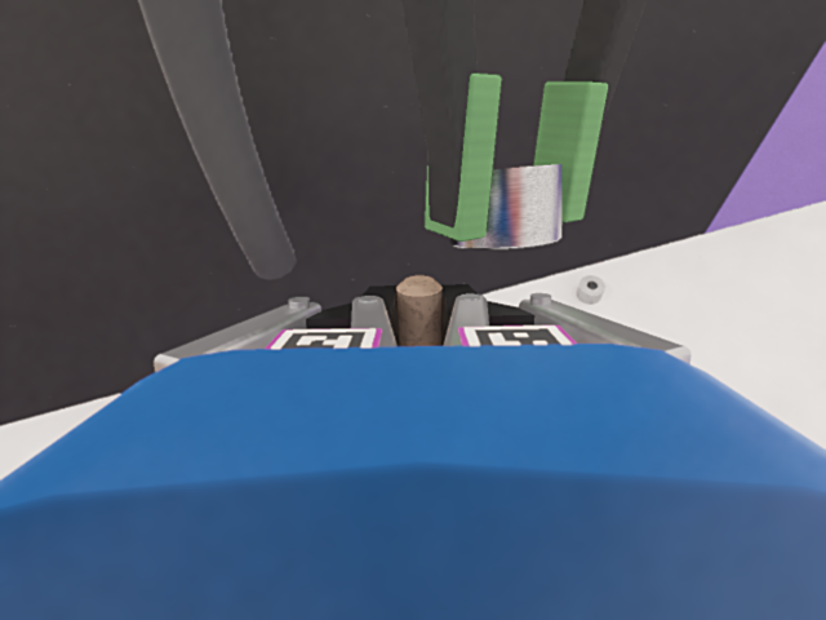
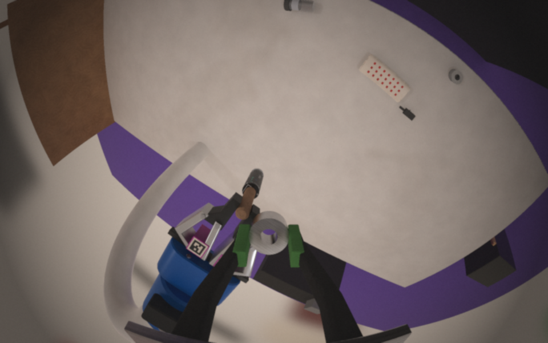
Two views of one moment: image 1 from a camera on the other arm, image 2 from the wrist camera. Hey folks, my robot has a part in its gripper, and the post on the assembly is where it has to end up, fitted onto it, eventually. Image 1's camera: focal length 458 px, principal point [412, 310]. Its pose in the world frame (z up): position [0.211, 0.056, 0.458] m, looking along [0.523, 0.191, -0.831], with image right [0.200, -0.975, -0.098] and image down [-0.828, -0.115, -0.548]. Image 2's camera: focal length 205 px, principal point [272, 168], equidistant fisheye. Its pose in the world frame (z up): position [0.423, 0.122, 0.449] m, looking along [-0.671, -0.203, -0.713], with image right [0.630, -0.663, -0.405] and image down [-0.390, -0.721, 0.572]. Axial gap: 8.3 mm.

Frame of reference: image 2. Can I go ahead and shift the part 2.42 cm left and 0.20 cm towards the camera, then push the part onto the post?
No. Tilt the part's tail end 8° away from the camera, pivoting on its leading end. Then make that move, and slide it straight on.
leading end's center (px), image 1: [504, 240]
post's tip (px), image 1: [419, 280]
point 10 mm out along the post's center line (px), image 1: [418, 243]
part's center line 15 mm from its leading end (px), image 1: [503, 182]
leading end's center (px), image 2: [269, 227]
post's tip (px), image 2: [241, 214]
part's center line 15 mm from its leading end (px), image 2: [268, 235]
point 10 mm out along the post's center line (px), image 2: [239, 220]
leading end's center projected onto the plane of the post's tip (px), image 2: [269, 223]
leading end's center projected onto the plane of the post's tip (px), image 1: [502, 269]

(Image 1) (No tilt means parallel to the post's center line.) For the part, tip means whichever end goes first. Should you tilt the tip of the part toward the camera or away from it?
away

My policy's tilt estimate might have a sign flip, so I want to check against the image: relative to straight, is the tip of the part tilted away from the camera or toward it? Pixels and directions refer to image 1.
The tip is tilted toward the camera.

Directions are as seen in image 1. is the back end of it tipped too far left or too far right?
left

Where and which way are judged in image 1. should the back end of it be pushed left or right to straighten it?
right
